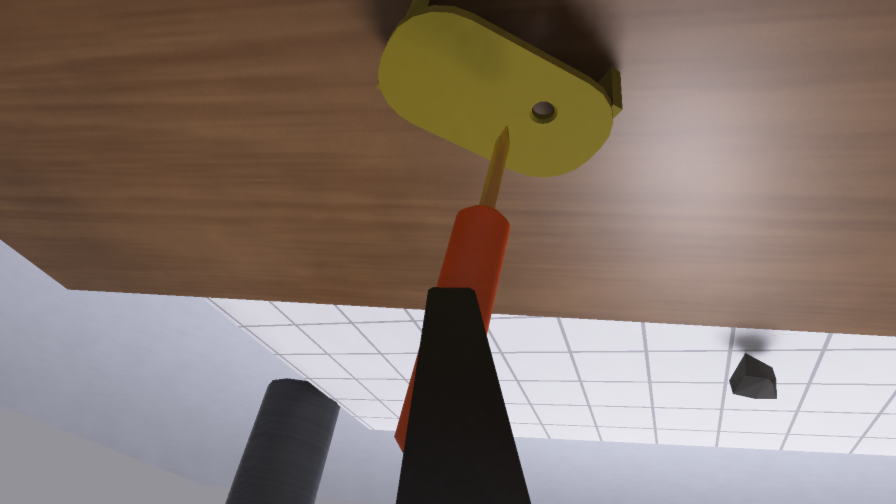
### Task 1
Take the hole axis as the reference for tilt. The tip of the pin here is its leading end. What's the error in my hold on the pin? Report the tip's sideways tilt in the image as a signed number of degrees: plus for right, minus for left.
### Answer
5°
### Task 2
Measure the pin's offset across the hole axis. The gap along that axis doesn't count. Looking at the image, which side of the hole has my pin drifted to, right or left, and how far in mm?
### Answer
Left, 9 mm
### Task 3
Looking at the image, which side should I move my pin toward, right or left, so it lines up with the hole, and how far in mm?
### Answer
Right, 9 mm
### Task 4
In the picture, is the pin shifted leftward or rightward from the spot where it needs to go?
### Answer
It's shifted leftward.
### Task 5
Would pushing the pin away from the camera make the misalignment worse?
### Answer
No
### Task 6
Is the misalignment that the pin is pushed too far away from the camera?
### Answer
No
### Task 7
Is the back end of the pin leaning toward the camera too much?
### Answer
No
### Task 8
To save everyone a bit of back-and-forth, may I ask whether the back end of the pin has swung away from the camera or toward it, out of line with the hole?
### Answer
Away
